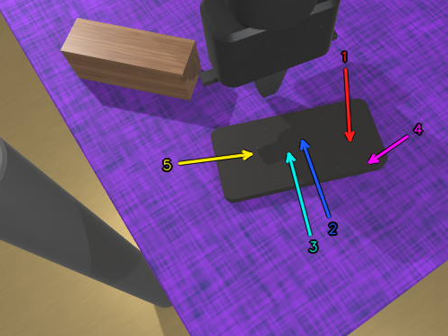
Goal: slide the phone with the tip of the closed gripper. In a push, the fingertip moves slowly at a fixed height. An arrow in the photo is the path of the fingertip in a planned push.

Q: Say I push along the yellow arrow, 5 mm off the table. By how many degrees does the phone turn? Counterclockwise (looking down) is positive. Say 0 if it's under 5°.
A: 0
